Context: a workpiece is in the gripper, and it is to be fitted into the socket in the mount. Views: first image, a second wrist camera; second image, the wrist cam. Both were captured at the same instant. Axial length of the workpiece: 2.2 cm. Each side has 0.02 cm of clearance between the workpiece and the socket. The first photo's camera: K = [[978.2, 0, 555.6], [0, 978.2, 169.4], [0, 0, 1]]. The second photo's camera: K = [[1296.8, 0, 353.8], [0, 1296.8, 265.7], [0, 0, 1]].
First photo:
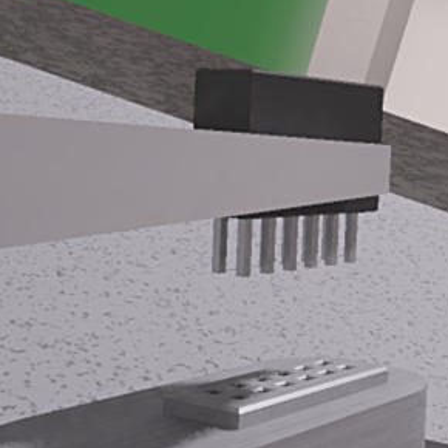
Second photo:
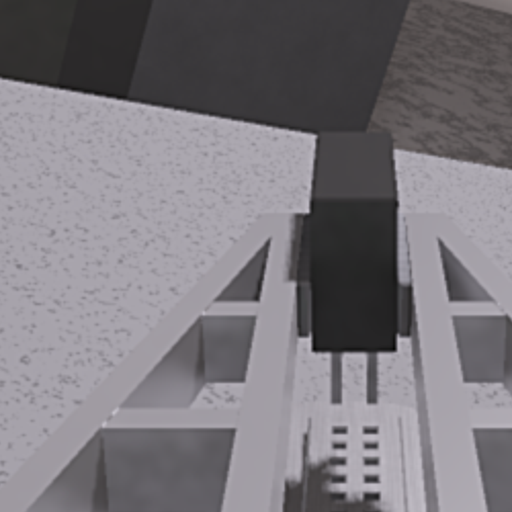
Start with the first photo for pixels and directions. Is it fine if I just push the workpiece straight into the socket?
Yes. It's lined up and straight, so push it straight in.
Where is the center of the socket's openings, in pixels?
(284, 378)
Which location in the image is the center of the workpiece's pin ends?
(288, 267)
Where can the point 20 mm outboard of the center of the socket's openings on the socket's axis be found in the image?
(292, 204)
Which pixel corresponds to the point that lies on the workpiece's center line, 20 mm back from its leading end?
(296, 91)
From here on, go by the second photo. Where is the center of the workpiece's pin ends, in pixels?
(354, 363)
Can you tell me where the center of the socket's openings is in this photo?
(354, 469)
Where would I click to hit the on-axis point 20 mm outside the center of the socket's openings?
(354, 297)
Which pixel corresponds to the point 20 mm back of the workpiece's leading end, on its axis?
(354, 178)
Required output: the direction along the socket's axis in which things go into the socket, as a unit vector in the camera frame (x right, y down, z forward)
[0.00, 0.93, 0.37]
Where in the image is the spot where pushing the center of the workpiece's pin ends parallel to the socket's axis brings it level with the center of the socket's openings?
(354, 470)
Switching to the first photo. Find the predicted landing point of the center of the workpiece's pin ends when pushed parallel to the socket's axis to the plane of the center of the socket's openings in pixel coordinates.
(283, 378)
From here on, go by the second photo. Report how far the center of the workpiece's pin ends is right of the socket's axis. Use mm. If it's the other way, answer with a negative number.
-0.1
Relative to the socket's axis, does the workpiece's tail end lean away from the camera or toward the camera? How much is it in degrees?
0 deg
